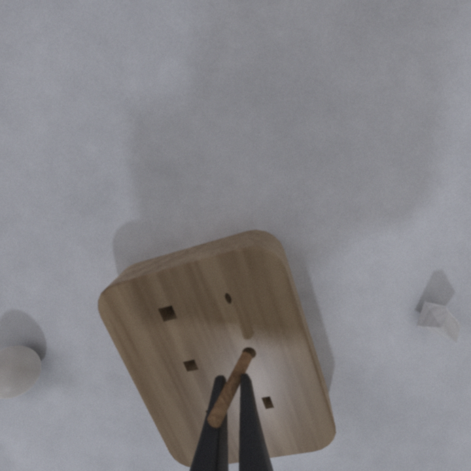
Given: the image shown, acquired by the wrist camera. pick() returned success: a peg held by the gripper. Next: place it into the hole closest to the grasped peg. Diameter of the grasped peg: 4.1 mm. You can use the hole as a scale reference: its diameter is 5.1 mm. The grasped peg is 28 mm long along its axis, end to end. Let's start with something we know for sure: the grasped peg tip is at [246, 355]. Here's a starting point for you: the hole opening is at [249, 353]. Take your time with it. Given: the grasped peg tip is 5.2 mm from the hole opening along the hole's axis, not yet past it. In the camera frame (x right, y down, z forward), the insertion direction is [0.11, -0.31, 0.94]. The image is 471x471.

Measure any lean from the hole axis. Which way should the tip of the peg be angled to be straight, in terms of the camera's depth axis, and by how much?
Away from the camera, 5°

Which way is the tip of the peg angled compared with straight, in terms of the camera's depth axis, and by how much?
Toward the camera, 5°

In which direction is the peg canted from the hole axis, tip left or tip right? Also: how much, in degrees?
right, 15°

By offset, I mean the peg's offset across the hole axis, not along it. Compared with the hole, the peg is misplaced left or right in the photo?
Left

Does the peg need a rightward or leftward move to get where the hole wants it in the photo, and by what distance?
Rightward, 1 mm

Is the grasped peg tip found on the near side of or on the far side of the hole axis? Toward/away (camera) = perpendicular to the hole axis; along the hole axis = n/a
near side

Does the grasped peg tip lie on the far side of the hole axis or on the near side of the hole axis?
near side
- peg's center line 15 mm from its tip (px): [231, 387]
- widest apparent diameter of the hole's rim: 14 px
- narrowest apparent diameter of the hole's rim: 11 px
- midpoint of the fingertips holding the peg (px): [233, 376]
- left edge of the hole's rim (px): [242, 352]
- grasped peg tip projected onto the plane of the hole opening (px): [248, 346]
